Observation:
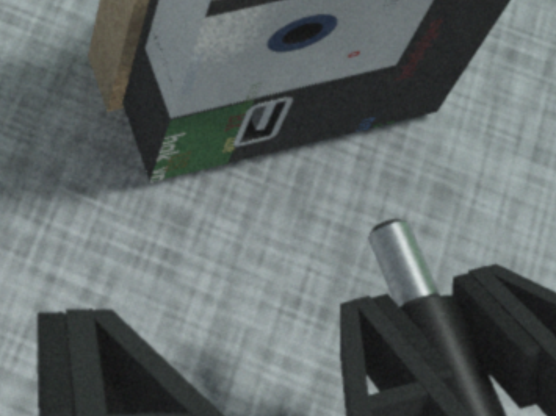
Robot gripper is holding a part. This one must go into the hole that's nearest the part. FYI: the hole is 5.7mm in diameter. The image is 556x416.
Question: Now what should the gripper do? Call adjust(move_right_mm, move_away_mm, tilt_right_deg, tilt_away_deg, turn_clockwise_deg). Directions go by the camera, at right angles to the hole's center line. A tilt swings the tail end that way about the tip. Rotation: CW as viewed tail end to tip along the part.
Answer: adjust(-0.3, -2.4, 0, 0, 0)
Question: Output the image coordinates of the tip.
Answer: (386, 225)
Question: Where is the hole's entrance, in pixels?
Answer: (302, 33)
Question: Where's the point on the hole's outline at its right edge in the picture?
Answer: (322, 25)
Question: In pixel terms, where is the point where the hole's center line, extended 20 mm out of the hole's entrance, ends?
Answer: (360, 170)
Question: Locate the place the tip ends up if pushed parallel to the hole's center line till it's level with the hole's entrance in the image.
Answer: (307, 38)
